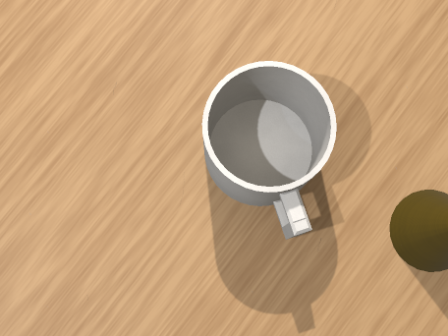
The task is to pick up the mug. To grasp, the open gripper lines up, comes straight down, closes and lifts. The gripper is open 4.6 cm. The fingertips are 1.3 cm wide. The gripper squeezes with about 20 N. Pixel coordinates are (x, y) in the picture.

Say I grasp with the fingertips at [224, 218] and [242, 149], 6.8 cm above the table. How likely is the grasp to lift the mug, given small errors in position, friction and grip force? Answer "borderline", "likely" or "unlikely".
likely
